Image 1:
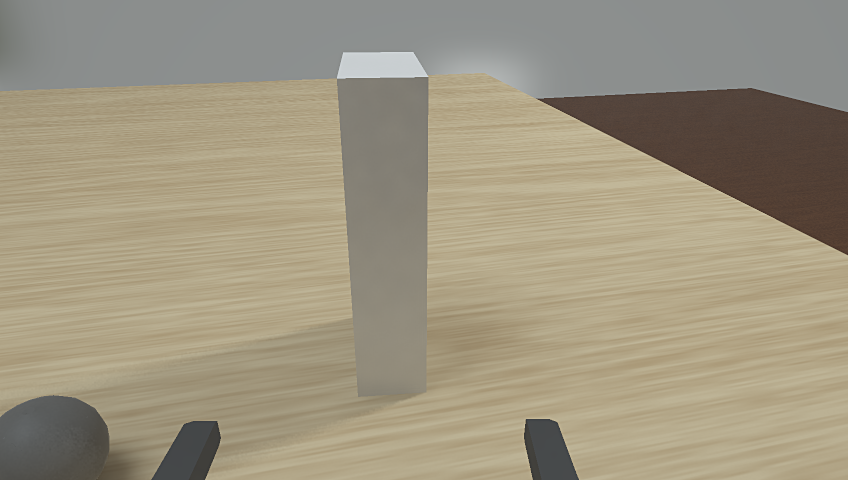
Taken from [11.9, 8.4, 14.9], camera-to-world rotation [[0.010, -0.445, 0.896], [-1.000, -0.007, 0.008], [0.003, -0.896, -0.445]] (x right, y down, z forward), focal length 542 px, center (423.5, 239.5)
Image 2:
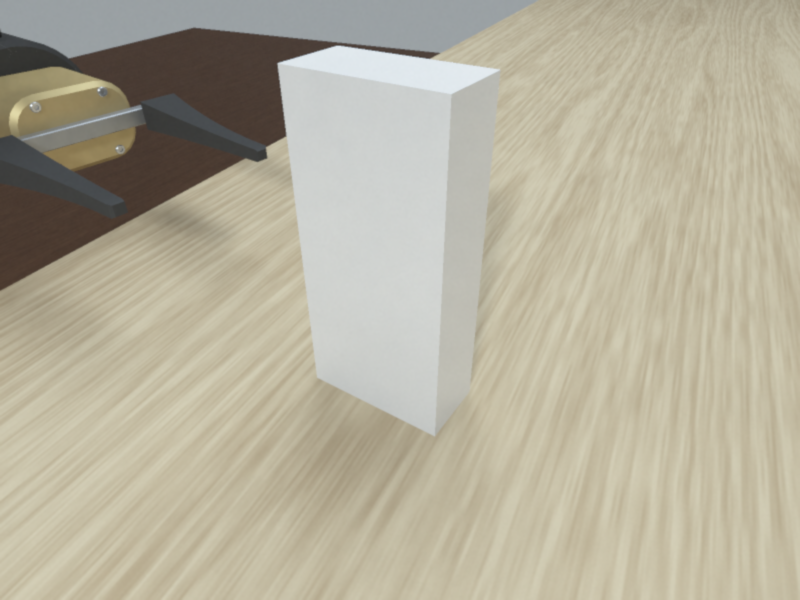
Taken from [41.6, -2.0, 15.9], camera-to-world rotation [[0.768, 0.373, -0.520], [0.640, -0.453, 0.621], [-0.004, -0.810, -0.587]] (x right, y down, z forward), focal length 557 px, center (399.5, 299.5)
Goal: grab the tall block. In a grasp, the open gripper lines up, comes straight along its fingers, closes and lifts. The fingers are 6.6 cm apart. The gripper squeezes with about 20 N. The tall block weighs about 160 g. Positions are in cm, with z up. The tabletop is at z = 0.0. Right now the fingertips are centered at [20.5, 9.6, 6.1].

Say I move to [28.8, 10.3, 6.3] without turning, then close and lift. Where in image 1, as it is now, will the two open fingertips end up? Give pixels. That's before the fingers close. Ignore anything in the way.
[279, 246] and [468, 246]

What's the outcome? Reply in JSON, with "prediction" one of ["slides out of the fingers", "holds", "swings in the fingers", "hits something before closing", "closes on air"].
{"prediction": "holds"}

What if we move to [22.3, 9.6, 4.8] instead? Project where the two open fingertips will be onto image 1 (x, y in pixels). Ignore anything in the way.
[251, 413] and [509, 412]

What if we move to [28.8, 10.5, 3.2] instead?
[285, 319] and [460, 318]
